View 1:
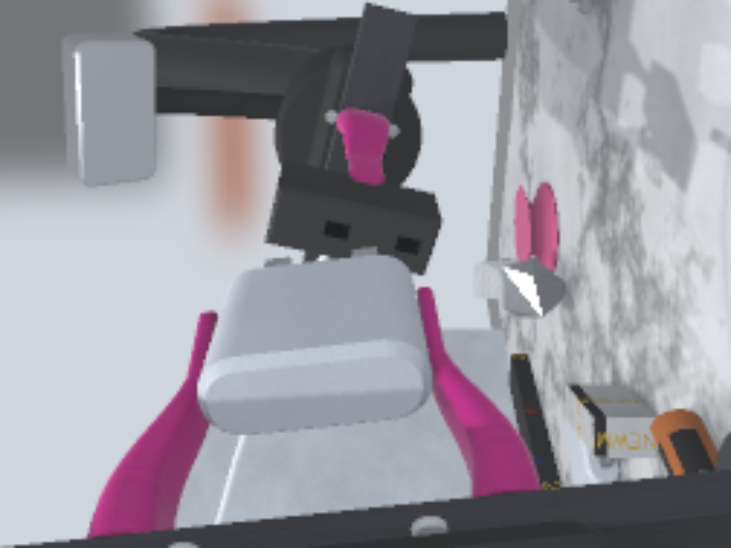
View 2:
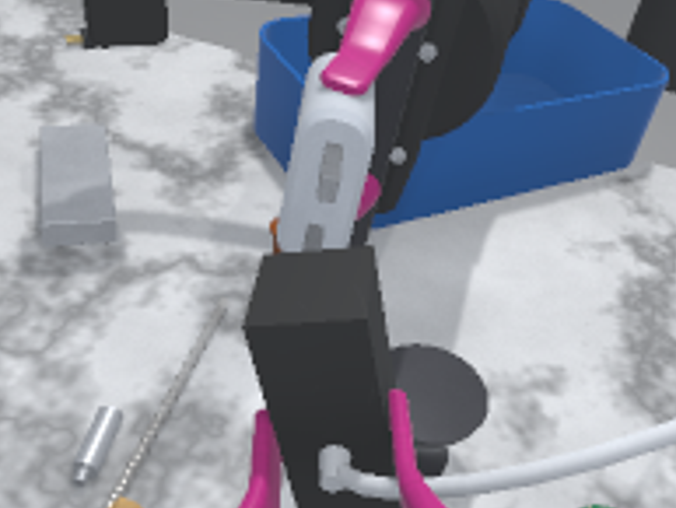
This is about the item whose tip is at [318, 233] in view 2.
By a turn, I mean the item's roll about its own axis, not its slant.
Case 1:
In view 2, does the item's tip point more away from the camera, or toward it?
toward
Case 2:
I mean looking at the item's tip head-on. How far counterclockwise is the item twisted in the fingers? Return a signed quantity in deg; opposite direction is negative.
0
